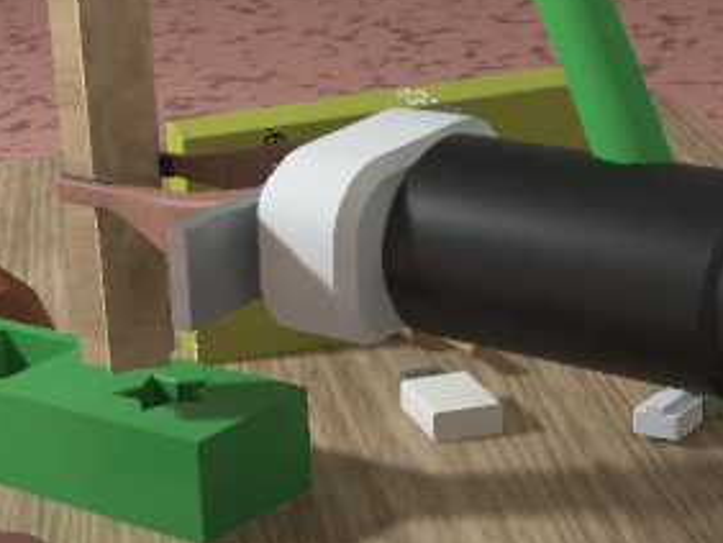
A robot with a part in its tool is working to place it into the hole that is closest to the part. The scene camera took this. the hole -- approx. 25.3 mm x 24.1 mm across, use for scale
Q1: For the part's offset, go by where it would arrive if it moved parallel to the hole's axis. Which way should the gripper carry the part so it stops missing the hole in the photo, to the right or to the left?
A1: It should carry it to the right.
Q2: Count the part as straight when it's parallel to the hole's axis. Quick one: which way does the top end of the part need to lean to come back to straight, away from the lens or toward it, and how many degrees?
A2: Toward the lens, 3°
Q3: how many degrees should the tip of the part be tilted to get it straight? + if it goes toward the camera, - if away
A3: -3°
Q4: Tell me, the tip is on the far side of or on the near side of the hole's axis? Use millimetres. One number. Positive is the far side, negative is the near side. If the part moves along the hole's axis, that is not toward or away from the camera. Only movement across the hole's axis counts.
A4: -7.3
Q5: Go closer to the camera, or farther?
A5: Farther.
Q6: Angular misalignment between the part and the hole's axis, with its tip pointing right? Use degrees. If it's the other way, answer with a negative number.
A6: 0
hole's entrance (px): (164,391)
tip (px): (132,360)
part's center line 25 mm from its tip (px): (124,265)
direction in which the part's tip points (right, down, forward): [0.12, 0.94, 0.32]
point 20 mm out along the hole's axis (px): (159,318)
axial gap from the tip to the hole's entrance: 11.7 mm
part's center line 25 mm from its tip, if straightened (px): (124,266)
